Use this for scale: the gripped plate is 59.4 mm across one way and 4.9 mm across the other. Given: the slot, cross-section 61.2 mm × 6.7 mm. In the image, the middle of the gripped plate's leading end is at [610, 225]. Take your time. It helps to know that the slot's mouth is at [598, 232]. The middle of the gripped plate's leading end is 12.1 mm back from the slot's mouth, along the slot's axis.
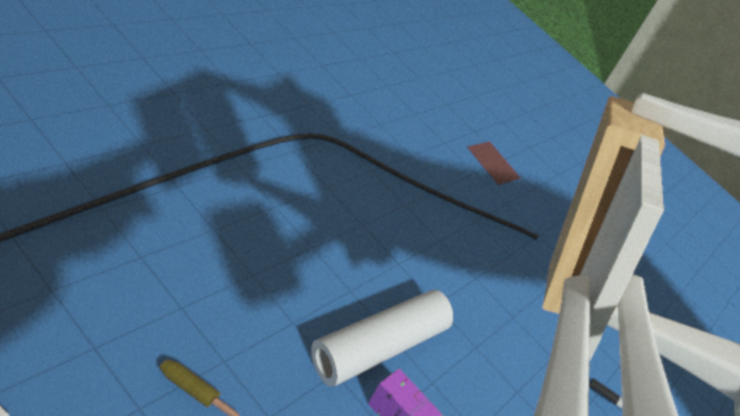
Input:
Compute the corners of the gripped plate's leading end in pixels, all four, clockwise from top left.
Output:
[641, 134], [658, 140], [584, 302], [569, 298]

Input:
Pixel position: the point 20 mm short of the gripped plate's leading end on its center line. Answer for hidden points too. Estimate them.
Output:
[607, 267]

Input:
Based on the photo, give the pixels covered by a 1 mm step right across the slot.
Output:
3.2

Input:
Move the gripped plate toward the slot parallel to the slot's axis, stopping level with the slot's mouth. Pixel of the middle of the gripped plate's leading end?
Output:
[611, 203]

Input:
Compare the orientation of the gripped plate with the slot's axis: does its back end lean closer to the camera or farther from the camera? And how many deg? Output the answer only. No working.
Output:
1° closer

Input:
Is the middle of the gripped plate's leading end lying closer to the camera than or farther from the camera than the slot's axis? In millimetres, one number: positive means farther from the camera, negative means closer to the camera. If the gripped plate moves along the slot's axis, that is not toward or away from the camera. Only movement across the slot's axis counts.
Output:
-11

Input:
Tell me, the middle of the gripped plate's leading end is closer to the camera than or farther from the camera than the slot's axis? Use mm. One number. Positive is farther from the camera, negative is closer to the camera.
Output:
-11

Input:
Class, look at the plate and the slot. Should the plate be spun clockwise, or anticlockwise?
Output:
anticlockwise

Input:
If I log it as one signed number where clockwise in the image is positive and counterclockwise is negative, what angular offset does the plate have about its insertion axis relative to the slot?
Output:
2°

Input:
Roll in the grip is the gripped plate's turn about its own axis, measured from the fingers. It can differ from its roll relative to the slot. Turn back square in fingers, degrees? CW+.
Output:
-21°

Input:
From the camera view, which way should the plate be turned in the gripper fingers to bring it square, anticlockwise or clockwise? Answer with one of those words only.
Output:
anticlockwise

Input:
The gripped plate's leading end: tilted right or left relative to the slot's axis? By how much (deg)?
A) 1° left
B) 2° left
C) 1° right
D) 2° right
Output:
D
